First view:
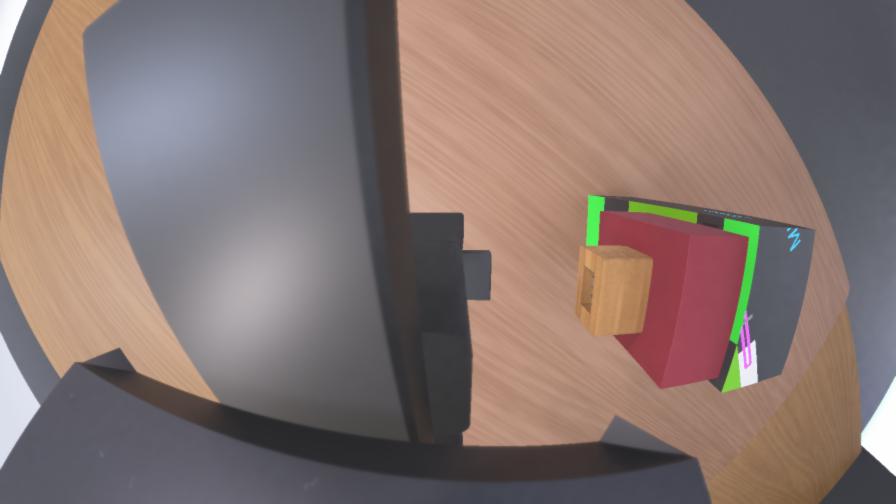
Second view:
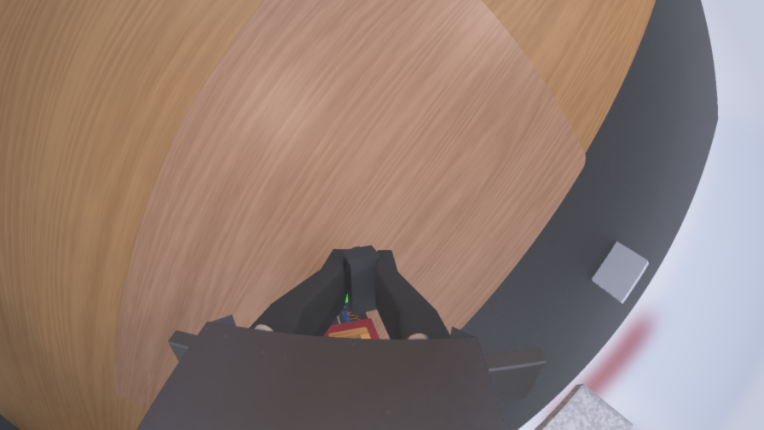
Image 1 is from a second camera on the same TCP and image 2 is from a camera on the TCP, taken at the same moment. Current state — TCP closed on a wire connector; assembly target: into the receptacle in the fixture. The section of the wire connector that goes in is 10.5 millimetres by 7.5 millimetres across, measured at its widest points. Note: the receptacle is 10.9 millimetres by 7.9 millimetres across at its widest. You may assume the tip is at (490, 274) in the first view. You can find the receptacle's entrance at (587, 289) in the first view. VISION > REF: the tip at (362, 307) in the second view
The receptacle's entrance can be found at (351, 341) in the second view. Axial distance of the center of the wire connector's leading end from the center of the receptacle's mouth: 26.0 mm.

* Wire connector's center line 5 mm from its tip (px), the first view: (469, 274)
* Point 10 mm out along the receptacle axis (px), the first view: (551, 290)
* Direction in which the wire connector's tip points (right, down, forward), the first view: [1.00, 0.02, -0.08]
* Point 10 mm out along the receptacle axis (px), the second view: (349, 328)
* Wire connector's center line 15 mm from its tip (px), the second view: (361, 278)
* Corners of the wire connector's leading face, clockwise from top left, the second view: (348, 305), (370, 300), (377, 309), (353, 315)
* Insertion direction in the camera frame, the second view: [-0.01, 0.91, 0.40]
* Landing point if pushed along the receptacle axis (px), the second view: (364, 346)
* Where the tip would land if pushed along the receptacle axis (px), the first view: (595, 273)
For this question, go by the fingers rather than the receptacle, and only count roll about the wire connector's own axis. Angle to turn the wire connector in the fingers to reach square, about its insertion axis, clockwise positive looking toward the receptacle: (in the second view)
+24°
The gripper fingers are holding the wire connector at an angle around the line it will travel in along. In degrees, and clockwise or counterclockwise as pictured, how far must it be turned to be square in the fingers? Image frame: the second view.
24 degrees, clockwise
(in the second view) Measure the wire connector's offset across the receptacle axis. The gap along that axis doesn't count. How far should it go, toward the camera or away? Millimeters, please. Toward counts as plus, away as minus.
-3 mm
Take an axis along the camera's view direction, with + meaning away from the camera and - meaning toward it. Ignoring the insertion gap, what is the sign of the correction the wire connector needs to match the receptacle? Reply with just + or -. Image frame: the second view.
+
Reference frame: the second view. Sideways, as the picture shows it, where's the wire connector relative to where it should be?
Too far right
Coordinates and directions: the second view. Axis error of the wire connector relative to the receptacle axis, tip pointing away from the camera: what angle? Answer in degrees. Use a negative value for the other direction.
-3
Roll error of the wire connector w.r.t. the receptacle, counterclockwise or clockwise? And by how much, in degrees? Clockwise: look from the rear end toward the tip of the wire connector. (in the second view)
5° counterclockwise
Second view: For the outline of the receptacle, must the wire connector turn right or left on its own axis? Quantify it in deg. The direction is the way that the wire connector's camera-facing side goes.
5° left
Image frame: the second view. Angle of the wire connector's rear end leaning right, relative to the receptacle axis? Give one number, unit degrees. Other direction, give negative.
0
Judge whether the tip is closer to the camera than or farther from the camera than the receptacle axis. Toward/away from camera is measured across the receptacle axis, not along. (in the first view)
Closer
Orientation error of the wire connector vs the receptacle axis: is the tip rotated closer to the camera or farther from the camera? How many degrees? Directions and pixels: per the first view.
2° closer
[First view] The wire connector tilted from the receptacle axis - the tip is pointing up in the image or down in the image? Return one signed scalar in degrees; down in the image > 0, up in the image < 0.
1
